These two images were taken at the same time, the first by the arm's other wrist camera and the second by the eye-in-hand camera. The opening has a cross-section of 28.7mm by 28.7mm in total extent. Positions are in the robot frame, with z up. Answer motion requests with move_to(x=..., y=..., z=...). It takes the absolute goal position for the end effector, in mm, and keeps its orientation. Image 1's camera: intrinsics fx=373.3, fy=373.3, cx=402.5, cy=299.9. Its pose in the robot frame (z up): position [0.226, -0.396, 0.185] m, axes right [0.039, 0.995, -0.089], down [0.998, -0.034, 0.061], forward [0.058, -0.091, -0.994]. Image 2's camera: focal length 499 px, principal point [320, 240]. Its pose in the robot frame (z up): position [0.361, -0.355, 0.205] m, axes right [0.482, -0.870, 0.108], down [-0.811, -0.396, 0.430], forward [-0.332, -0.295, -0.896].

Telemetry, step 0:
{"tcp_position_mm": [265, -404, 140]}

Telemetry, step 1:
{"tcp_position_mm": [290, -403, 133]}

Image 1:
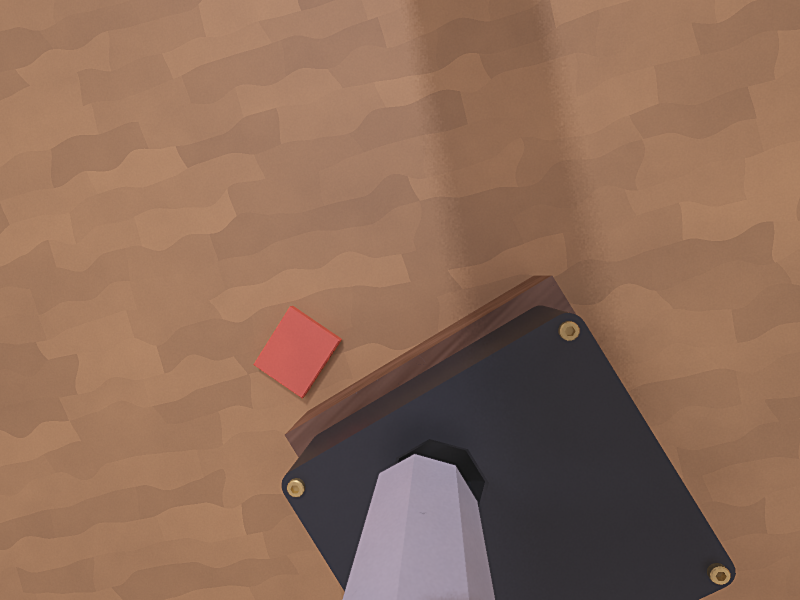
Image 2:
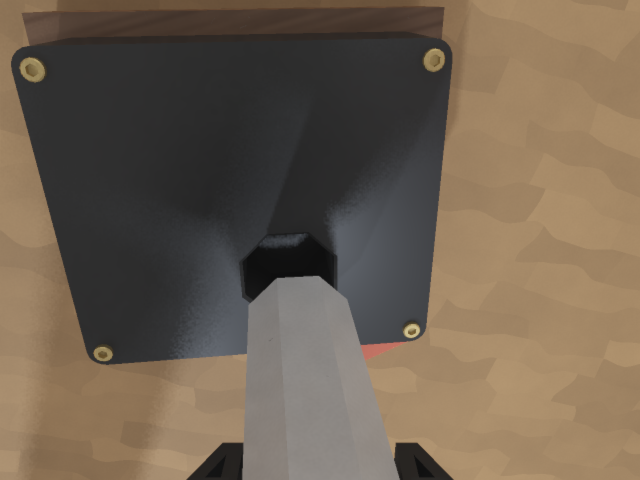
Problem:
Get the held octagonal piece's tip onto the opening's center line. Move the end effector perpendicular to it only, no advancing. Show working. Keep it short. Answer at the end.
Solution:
Now at [290, -403, 133]
Move by [4, 4, 0]
x: 290 + 4 = 294
y: -403 + 4 = -399
z: 133 + 0 = 133
So: move_to(x=294, y=-399, z=133)
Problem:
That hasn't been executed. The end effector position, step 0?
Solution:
[265, -404, 140]
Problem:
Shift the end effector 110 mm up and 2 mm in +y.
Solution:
move_to(x=290, y=-401, z=243)
